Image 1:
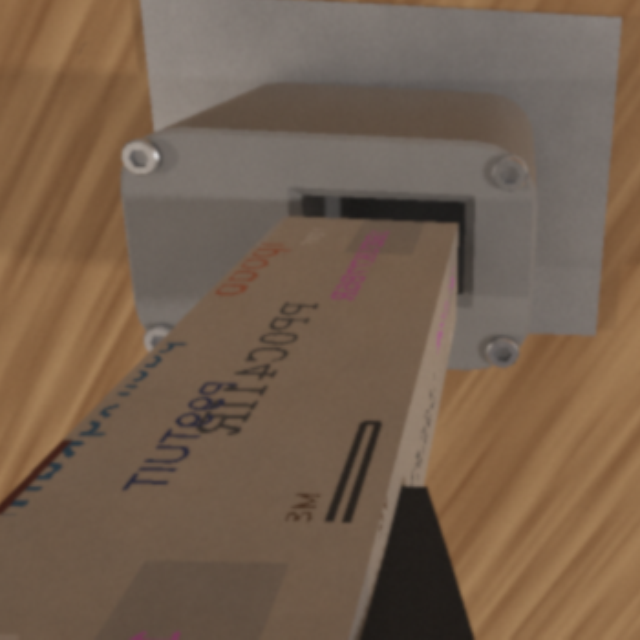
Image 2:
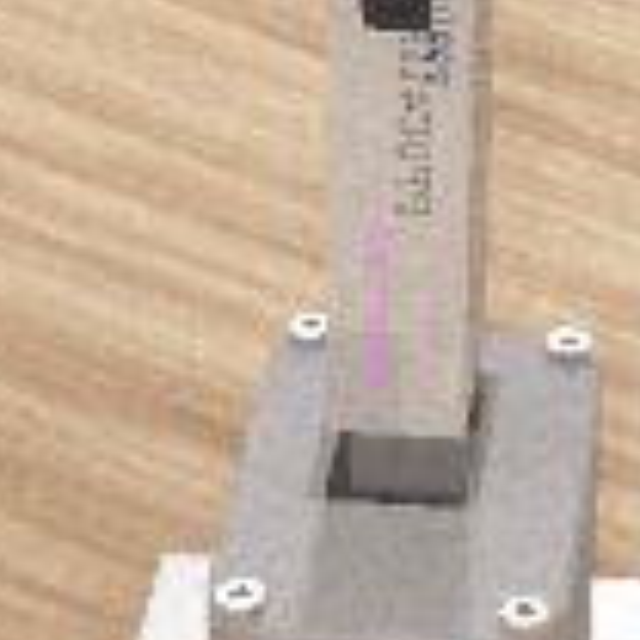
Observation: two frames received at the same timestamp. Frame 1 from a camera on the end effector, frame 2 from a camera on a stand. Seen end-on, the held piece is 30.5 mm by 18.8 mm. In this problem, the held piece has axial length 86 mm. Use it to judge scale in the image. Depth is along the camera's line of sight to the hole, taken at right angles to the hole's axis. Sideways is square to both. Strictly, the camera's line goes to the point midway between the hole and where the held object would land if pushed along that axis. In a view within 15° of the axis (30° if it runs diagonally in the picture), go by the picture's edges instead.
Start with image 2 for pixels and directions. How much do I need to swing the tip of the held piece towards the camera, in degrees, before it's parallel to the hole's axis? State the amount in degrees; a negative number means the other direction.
0
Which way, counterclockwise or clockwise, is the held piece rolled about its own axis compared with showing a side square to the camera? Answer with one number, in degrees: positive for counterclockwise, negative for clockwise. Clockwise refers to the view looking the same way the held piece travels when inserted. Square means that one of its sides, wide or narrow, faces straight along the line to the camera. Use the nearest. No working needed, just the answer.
-6
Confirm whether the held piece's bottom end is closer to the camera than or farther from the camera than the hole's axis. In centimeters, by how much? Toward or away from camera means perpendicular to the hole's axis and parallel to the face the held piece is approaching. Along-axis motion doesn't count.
Closer, 0.01 cm
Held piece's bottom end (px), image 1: (372, 268)
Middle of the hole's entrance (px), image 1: (382, 249)
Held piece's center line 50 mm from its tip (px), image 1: (287, 434)
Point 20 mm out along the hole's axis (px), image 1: (360, 292)
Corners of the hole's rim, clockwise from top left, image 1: (298, 197), (464, 204), (462, 298), (302, 292)
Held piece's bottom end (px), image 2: (407, 375)
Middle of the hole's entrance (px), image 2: (406, 433)
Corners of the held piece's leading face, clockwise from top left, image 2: (354, 314), (486, 322), (463, 439), (324, 431)
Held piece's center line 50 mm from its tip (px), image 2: (412, 58)
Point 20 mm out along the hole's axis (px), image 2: (408, 311)
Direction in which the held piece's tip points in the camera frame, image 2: [-0.07, 0.89, 0.45]
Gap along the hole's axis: 0.97 cm
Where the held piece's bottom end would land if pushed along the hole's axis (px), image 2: (406, 434)
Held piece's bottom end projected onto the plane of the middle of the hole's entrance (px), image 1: (382, 249)
